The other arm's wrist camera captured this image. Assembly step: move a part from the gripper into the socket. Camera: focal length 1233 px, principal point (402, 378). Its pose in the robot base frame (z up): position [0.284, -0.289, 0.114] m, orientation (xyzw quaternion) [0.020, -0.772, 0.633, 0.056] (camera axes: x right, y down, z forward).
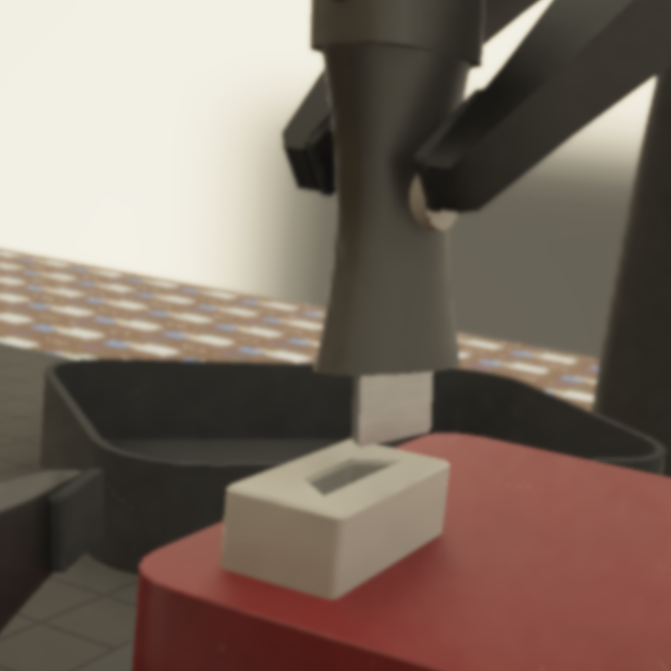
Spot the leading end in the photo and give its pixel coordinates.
(387, 438)
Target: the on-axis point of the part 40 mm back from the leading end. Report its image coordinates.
(398, 85)
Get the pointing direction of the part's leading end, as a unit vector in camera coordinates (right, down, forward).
[-0.03, 0.99, 0.12]
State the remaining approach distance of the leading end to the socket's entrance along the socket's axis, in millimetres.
5 mm
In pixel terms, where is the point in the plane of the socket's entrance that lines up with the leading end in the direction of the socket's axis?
(382, 482)
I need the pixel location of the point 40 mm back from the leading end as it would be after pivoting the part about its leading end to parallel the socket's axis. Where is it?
(427, 85)
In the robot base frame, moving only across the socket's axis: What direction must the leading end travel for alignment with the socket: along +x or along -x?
+x
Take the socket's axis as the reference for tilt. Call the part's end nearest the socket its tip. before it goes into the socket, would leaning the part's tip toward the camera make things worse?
yes
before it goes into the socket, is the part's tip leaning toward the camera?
yes
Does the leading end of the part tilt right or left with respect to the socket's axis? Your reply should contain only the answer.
right
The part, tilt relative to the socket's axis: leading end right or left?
right
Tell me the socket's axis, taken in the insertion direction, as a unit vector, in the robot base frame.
[0.00, 0.00, -1.00]
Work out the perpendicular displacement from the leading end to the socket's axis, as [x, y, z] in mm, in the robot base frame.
[4.2, -2.8, 0.0]
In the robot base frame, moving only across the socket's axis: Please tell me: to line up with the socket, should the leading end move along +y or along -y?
-y
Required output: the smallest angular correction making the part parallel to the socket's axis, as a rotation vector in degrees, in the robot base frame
[-5, -4, 0]
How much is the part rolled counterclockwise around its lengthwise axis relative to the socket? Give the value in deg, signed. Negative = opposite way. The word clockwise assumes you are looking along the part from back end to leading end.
-9
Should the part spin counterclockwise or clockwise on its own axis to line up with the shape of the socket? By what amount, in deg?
counterclockwise, 9°
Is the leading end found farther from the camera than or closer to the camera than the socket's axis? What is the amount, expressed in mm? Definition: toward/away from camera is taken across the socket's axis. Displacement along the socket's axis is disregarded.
closer, 3 mm
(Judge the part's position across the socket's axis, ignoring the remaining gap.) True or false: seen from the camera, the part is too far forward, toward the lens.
True
